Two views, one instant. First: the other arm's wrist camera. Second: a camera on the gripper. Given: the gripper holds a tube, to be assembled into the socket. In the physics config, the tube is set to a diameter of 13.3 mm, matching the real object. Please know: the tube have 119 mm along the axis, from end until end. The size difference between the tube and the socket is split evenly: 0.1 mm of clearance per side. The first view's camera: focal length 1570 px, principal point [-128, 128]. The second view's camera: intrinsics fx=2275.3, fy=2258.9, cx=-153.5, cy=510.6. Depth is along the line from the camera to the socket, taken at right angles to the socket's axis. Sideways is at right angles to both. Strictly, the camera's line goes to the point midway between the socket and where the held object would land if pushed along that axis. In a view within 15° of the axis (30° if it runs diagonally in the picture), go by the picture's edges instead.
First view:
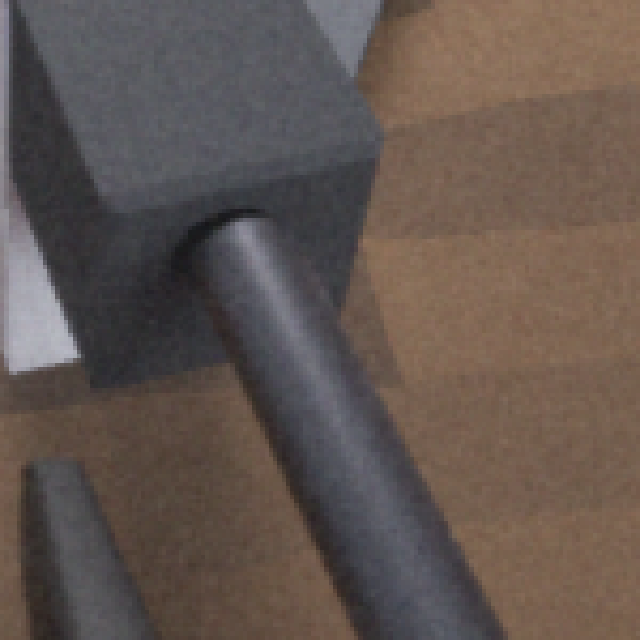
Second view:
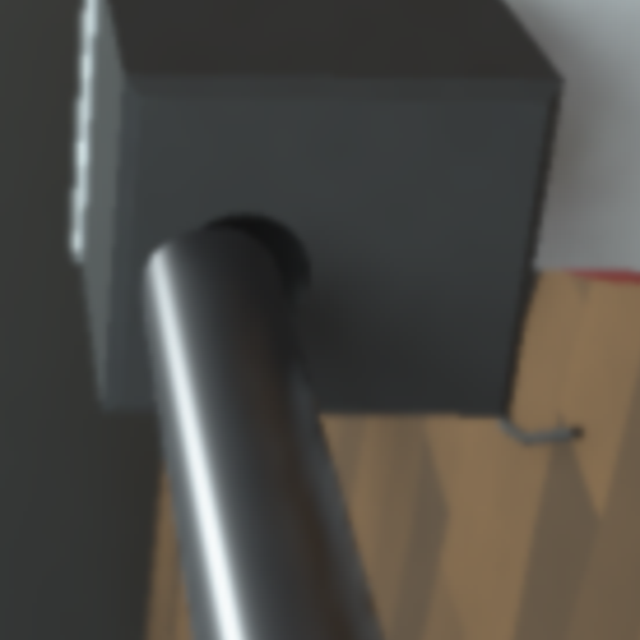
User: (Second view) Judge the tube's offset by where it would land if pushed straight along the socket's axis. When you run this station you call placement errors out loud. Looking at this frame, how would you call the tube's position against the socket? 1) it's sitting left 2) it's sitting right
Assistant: 1
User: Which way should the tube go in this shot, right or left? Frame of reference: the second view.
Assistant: It should go right.
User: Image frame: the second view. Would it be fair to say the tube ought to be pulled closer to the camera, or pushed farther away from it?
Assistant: pushed
